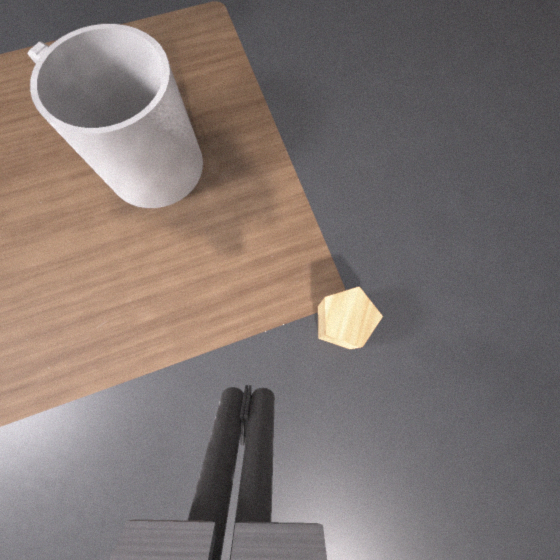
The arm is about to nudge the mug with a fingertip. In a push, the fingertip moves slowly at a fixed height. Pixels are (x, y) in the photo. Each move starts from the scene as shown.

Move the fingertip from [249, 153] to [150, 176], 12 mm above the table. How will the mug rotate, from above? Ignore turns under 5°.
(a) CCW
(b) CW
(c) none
b

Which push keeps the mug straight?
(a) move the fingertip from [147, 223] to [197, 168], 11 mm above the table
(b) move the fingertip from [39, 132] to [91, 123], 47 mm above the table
(b)

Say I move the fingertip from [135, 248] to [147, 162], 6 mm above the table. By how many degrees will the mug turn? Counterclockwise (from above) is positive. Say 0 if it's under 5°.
0

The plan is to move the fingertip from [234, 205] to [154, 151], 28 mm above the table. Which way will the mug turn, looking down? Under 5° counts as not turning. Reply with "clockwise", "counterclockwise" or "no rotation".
no rotation

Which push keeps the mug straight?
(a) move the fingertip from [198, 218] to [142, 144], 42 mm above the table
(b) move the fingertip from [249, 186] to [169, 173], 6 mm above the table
(a)
